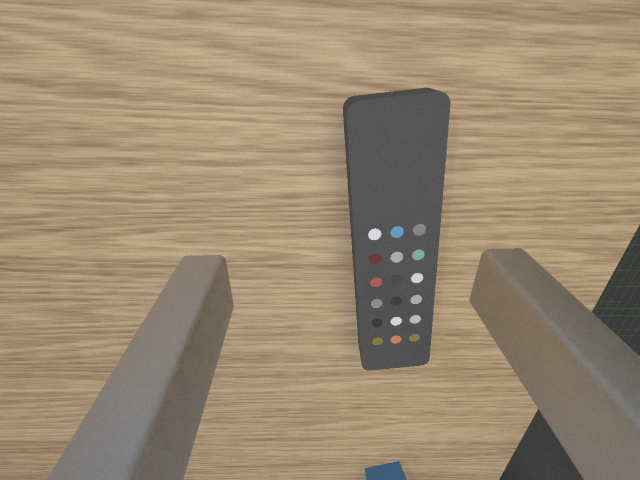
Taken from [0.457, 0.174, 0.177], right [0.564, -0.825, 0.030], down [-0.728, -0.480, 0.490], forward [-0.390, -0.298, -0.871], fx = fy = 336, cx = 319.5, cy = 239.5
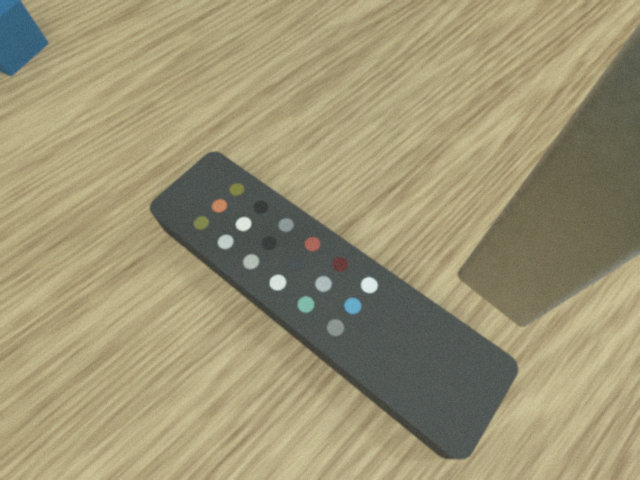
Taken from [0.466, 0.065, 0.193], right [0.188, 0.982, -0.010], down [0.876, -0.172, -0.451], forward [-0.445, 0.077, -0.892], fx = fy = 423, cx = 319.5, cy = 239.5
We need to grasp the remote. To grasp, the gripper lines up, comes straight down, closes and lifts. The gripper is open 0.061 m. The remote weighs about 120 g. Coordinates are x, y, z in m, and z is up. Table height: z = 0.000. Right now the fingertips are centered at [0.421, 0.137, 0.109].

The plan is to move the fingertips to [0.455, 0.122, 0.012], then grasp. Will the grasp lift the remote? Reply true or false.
true

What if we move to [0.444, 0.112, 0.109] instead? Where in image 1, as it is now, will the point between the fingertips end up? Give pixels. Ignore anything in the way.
[490, 262]

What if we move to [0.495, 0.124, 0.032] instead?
[476, 38]

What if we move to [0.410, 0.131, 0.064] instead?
[333, 238]
